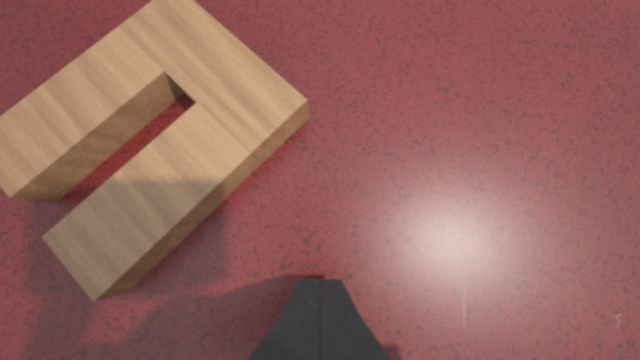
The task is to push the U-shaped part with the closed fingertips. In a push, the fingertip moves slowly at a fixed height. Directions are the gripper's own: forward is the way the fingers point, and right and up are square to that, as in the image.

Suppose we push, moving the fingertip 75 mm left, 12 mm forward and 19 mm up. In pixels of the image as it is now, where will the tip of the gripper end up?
(102, 217)

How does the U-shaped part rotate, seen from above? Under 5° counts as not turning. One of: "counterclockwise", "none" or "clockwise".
clockwise
